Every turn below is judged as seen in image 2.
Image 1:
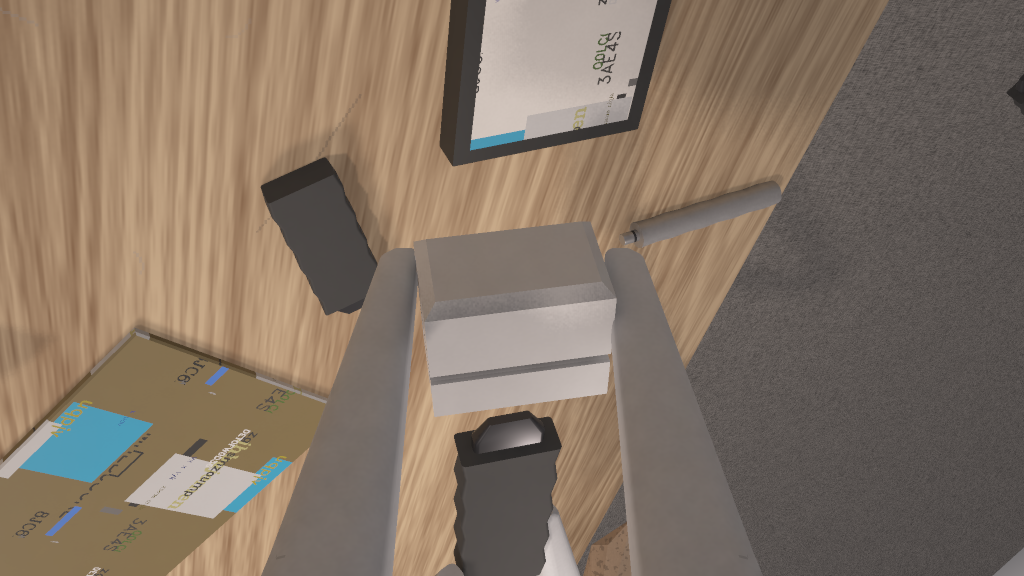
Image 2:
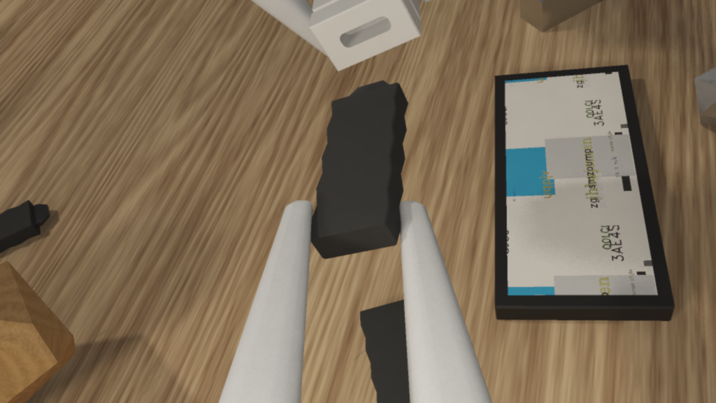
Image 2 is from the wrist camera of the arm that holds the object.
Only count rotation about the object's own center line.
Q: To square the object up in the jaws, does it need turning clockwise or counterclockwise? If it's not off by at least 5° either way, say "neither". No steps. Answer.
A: clockwise
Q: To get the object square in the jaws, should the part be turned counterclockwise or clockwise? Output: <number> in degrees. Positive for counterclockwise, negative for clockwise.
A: -23
